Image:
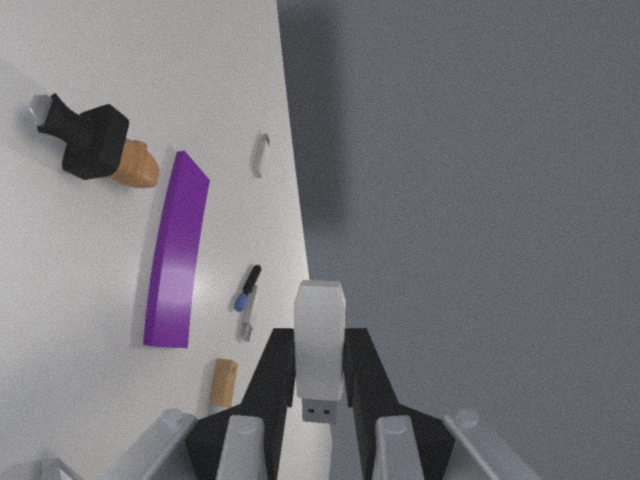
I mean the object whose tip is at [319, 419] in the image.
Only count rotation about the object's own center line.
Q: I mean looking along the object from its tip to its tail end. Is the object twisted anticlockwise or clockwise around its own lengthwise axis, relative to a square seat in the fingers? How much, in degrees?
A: 7° anticlockwise
